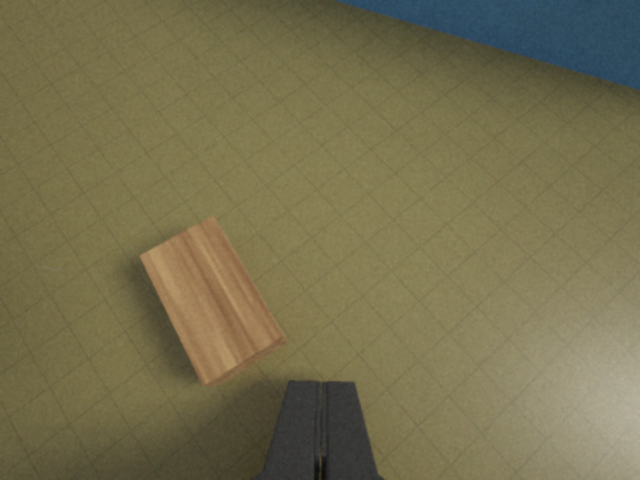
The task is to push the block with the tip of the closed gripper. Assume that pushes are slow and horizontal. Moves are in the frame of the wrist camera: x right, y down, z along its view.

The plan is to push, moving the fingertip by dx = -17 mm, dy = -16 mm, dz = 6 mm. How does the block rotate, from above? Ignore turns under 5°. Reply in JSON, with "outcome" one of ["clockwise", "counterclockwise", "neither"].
{"outcome": "neither"}
